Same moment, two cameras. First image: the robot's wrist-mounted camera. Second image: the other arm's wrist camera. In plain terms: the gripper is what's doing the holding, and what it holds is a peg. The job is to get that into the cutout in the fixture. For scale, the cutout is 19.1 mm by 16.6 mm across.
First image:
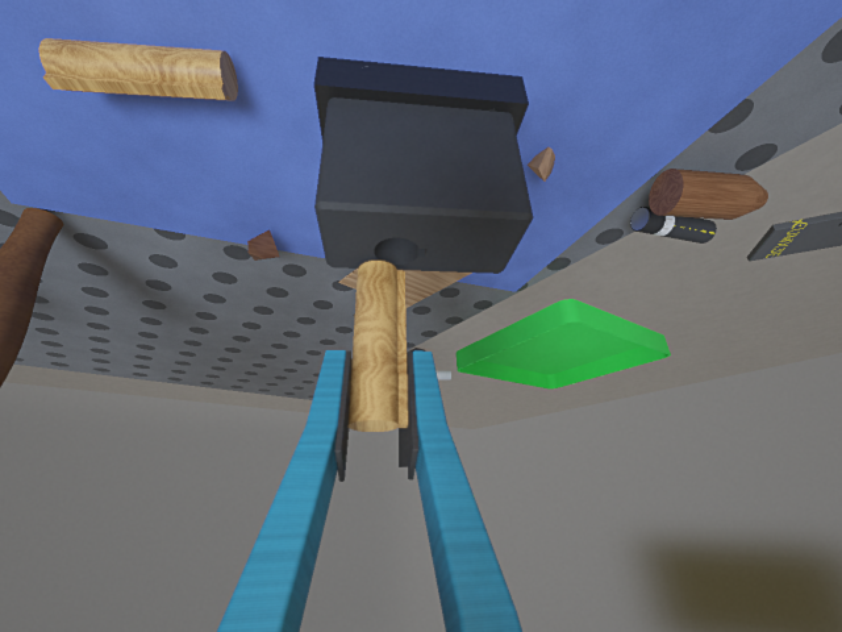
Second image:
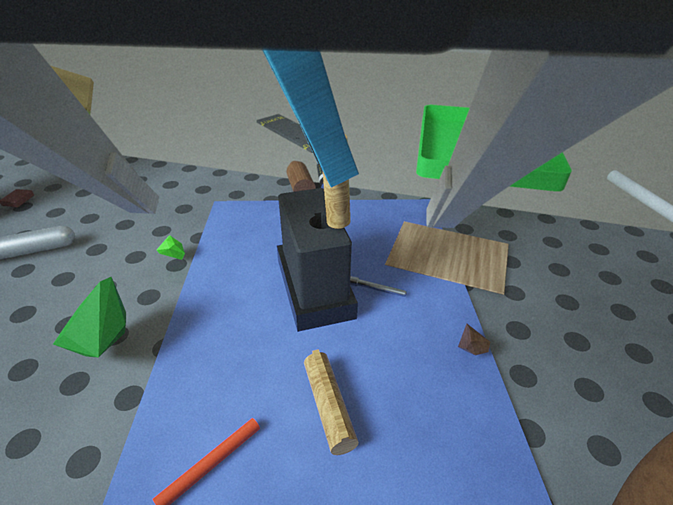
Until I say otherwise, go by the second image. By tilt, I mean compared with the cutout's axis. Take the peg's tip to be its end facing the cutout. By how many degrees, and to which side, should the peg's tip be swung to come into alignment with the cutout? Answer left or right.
3.7 degrees, left
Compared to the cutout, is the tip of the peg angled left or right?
Right.
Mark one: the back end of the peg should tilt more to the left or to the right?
right
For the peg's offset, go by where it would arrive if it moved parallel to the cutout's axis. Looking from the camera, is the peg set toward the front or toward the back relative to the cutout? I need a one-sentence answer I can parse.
It is set toward the front.
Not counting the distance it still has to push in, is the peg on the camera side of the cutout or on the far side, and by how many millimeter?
On the camera side, 4 mm.
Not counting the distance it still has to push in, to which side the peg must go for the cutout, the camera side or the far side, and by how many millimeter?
To the far side, 4 mm.
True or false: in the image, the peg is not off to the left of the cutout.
True
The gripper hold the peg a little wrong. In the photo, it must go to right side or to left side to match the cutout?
Left side
